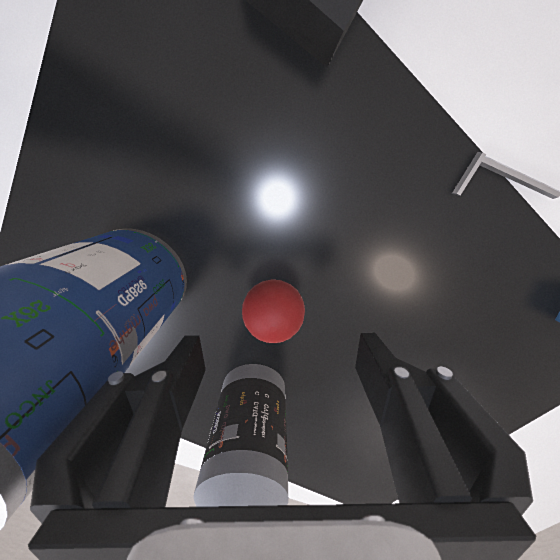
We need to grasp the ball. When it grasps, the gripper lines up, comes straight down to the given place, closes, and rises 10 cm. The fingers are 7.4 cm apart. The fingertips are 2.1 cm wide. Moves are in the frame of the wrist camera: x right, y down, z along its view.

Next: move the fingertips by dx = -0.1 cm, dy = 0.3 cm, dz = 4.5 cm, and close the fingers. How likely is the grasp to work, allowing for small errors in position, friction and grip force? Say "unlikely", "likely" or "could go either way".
could go either way
